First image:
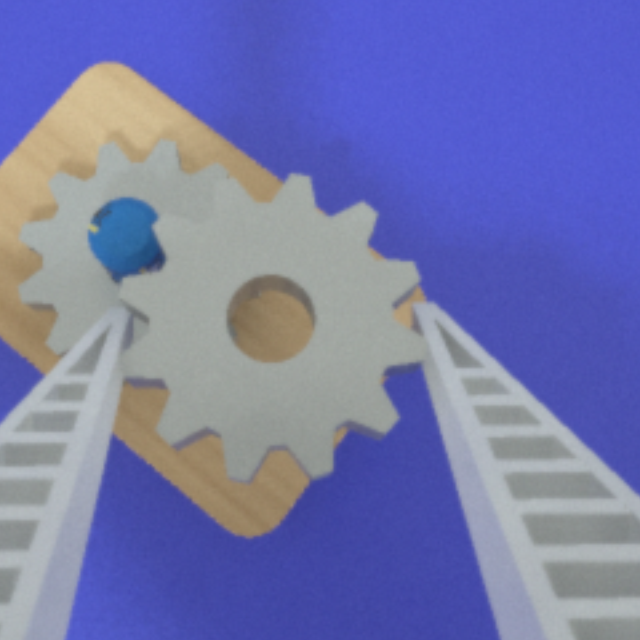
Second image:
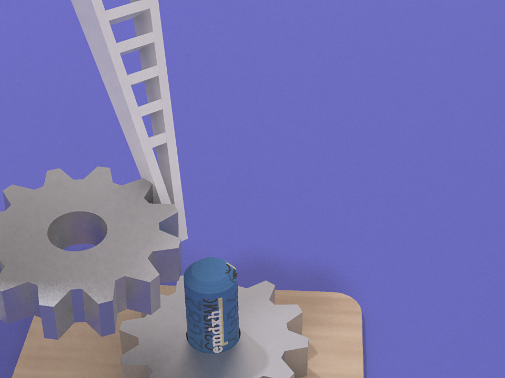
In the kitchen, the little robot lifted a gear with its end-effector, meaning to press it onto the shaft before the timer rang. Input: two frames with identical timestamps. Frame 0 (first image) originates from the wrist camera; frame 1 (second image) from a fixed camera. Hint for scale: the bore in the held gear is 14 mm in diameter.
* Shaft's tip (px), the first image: [123, 230]
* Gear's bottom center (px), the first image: [271, 332]
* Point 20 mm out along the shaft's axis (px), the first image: [104, 201]
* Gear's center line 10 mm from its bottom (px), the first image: [270, 319]
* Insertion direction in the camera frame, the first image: [0.03, 0.29, 0.96]
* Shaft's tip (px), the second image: [210, 269]
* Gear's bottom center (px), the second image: [80, 263]
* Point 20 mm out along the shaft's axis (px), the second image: [207, 204]
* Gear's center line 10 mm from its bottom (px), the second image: [77, 233]
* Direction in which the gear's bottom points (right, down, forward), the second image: [-0.04, 0.77, 0.64]
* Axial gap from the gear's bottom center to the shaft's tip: 2.0 mm
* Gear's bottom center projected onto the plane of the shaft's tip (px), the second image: [81, 269]
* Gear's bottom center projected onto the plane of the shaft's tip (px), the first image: [271, 333]

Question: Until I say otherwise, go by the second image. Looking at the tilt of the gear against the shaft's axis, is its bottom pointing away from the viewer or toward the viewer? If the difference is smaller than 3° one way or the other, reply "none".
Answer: Away

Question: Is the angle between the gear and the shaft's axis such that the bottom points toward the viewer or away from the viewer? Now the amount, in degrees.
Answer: 4° away

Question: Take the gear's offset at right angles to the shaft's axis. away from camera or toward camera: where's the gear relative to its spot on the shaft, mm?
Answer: away from camera, 5.1 mm

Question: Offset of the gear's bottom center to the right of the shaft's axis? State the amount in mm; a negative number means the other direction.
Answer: -30.9

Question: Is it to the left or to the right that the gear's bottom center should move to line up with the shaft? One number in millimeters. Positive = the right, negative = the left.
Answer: 30.9

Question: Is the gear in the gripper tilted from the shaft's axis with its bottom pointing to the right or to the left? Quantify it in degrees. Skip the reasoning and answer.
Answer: 2° left

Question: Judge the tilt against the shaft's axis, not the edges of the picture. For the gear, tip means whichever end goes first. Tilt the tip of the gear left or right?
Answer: Right
